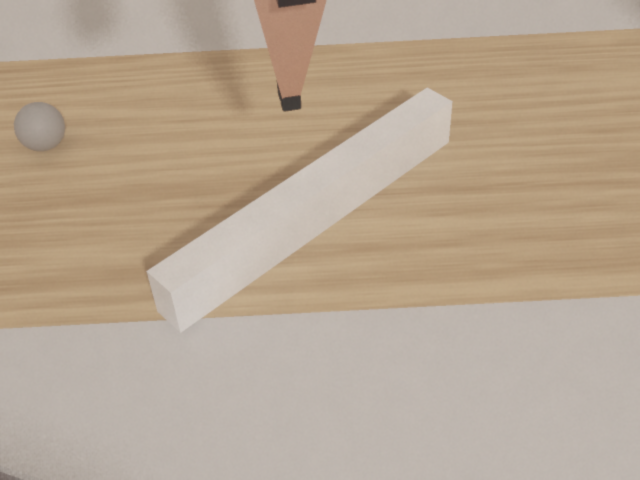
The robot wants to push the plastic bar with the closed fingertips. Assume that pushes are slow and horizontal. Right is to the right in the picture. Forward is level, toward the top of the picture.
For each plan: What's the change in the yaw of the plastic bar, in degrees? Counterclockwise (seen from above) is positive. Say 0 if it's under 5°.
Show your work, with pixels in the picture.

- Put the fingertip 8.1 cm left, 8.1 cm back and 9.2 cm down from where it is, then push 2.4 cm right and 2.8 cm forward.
Center of mass: (314, 199)
Path: (130, 360) to (185, 314)
The line of the push goes through the center of mass.
That leaves almost no lever to turn it.
Answer: 0
